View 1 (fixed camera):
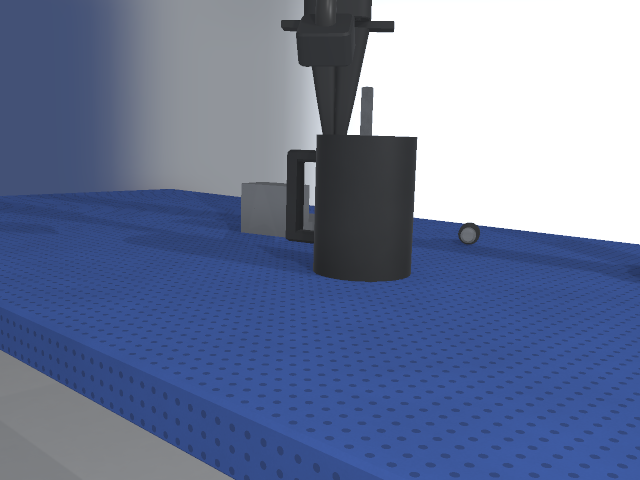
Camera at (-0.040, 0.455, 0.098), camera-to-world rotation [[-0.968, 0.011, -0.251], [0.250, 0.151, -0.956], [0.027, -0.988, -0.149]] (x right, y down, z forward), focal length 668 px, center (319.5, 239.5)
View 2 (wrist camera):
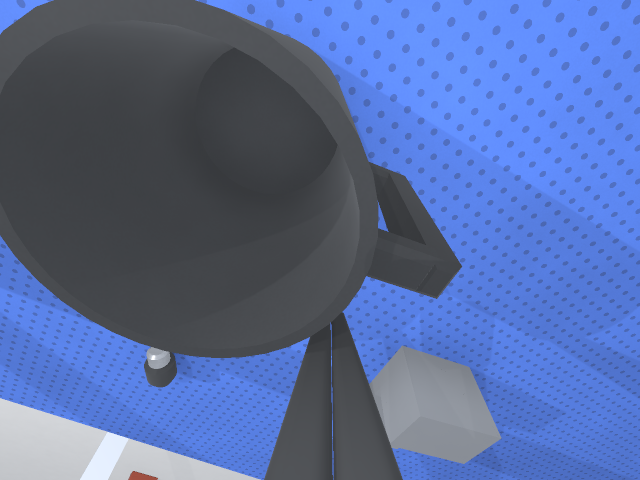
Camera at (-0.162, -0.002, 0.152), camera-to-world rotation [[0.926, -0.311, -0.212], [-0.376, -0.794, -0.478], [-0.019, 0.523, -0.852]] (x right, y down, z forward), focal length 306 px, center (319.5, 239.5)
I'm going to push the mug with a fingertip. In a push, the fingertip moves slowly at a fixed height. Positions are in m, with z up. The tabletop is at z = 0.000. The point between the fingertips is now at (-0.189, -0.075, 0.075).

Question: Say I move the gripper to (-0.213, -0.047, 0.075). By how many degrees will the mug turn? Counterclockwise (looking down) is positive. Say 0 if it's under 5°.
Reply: -23

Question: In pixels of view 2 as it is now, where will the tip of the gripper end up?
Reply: (230, 275)

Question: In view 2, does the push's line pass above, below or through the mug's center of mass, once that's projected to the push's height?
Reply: Below it

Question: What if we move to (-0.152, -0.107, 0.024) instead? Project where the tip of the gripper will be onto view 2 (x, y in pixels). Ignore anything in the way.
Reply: (420, 265)

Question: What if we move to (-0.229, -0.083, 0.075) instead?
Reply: (244, 356)

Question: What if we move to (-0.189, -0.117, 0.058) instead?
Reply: (362, 348)

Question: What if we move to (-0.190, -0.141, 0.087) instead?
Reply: (386, 442)
